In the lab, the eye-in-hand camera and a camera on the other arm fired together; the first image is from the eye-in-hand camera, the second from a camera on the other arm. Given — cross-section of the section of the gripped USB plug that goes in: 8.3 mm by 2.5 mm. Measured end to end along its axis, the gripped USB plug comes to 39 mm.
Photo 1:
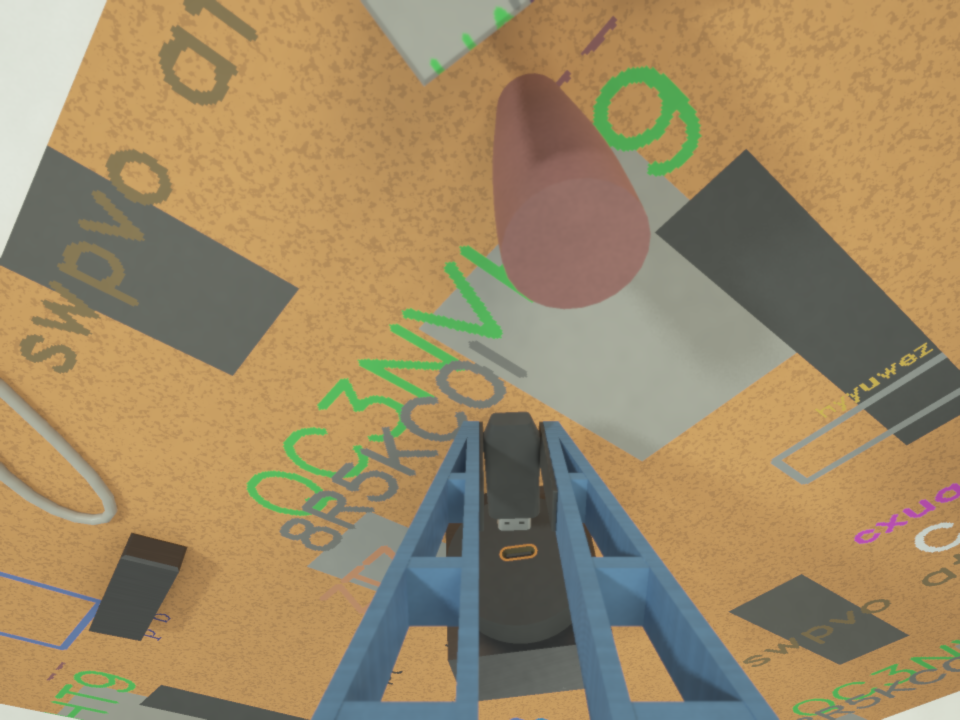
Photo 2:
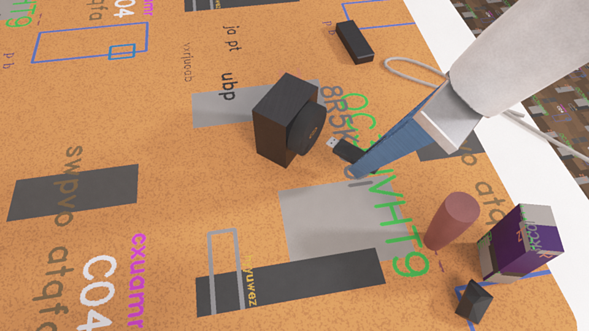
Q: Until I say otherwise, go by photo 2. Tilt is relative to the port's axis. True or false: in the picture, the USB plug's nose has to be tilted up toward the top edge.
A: False
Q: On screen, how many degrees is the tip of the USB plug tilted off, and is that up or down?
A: 4°, up
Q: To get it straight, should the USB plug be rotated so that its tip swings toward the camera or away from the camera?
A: Toward the camera
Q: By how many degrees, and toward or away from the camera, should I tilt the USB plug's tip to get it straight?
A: 3 degrees, toward the camera.
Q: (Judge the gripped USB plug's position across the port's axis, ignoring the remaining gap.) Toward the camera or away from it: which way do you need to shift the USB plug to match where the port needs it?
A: Away
